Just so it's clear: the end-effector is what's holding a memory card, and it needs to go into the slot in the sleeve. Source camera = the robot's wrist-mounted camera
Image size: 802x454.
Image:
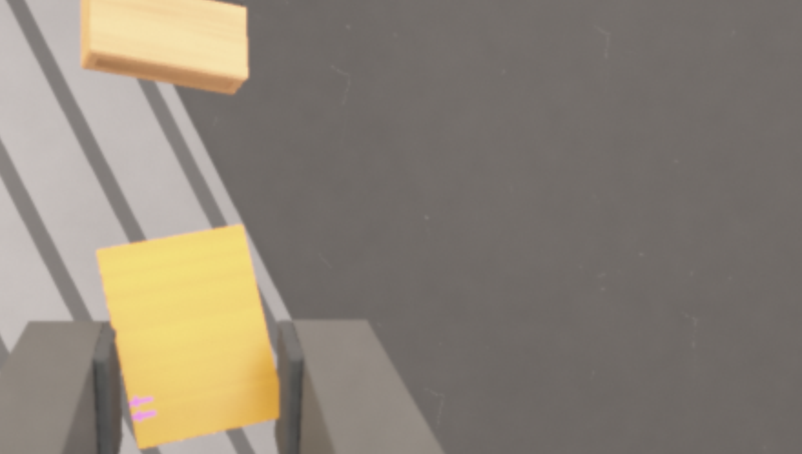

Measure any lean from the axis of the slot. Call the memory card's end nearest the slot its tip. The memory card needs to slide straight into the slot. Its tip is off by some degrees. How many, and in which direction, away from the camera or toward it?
4.5 degrees, toward the camera.
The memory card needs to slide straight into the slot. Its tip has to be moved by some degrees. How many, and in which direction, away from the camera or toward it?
4.5 degrees, away from the camera.
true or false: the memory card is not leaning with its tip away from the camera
true
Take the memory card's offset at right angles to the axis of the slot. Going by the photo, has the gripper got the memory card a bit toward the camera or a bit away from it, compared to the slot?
A bit toward the camera, 5 mm.
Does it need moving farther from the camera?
Yes.
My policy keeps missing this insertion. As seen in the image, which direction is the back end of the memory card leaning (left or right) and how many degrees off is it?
Right, 11.5 degrees
